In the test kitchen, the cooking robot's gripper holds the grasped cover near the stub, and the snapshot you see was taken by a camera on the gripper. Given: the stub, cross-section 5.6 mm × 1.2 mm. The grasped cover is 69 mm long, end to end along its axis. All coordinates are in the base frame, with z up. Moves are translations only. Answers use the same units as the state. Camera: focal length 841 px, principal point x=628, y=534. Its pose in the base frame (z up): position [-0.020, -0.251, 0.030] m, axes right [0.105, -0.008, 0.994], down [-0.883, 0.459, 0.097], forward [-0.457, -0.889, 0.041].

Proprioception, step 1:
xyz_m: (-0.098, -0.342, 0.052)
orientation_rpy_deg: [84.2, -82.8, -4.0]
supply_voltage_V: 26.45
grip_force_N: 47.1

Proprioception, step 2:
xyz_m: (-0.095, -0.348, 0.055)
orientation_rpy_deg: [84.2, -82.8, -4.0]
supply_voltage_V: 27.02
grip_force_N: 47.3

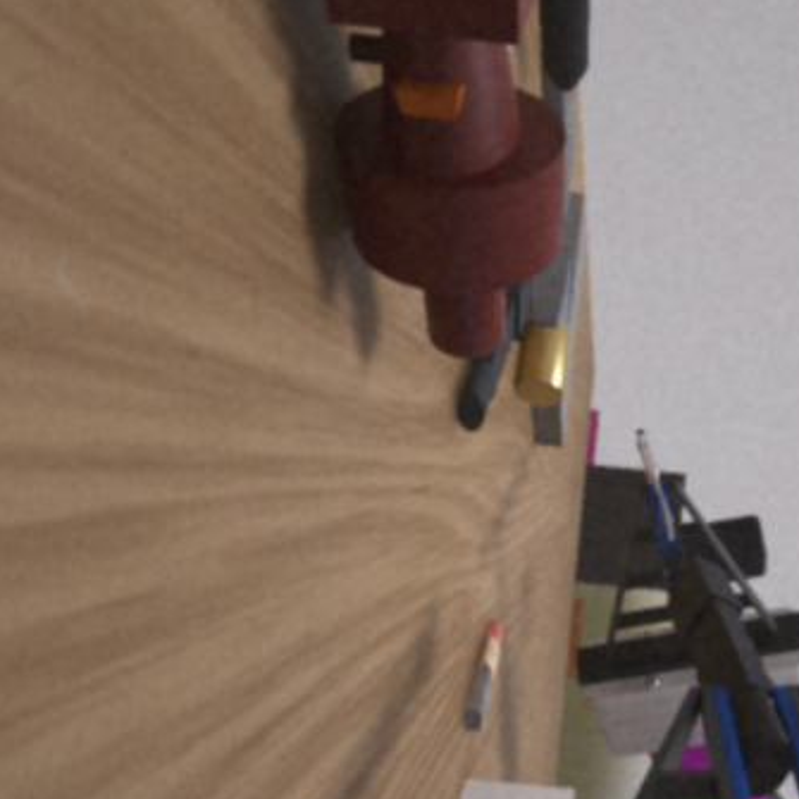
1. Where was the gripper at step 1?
(-0.098, -0.342, 0.052)
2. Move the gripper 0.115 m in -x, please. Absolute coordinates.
(-0.210, -0.348, 0.055)
